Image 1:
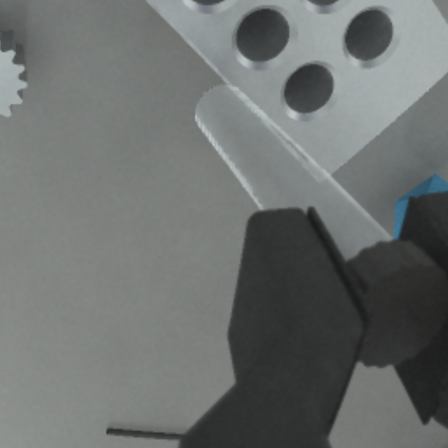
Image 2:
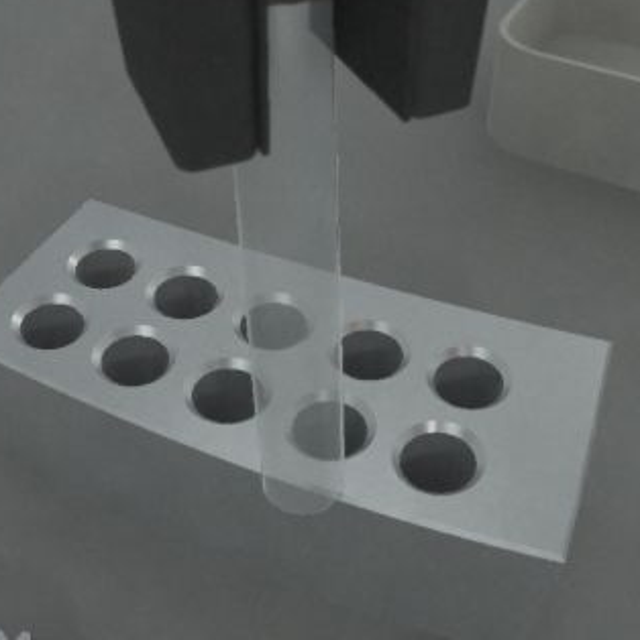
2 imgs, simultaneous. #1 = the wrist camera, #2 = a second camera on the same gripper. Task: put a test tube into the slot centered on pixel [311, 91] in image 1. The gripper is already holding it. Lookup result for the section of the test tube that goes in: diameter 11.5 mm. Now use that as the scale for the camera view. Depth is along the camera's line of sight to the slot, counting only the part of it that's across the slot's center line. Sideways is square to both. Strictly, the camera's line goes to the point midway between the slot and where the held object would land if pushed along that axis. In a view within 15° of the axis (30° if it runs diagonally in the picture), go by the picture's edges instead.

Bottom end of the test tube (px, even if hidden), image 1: (220, 109)
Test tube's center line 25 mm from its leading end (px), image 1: (259, 152)
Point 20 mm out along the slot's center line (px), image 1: (346, 136)
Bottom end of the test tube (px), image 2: (304, 488)
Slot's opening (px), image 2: (439, 457)
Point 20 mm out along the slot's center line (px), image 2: (455, 375)
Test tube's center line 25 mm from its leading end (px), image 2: (296, 355)
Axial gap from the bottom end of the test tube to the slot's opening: 6 mm
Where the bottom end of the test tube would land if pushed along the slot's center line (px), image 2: (303, 508)
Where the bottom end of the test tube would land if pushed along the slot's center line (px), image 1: (213, 97)
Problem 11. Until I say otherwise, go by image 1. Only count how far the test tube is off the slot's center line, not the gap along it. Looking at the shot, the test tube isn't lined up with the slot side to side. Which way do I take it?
Right
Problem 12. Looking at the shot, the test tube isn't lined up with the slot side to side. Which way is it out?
Left
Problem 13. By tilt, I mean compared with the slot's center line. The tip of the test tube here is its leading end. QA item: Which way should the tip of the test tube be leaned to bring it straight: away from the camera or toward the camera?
The tip should be leaned 7° toward the camera.
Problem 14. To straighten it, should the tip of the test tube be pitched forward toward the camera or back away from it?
The tip should be pitched forward toward the camera.
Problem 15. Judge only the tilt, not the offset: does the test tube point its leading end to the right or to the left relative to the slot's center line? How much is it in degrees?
Left, 7°
